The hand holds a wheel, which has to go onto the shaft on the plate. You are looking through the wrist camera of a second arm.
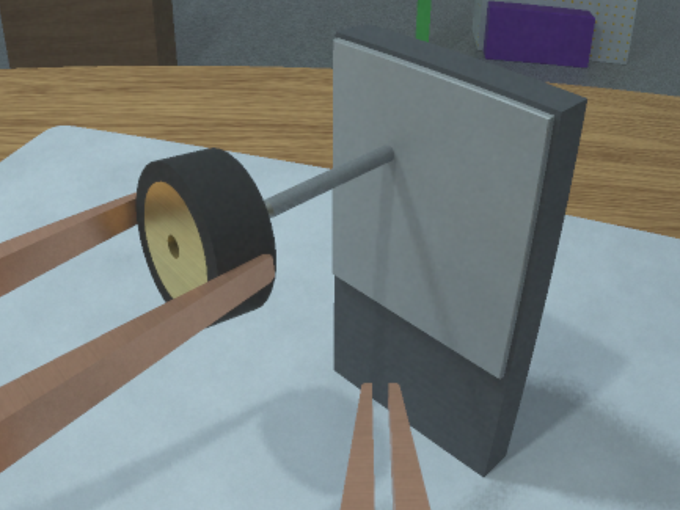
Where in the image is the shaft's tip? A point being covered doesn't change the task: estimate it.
(264, 210)
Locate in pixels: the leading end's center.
(229, 229)
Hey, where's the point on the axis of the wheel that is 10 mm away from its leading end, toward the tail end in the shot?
(199, 238)
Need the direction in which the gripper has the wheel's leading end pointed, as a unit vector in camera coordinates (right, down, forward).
[0.75, -0.27, 0.60]
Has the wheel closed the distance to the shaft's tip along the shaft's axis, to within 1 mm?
No
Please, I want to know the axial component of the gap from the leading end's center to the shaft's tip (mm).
14
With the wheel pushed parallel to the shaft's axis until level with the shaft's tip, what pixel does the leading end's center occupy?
(267, 211)
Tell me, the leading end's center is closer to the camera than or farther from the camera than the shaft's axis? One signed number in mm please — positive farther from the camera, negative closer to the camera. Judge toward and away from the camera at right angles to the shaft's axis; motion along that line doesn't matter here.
-1
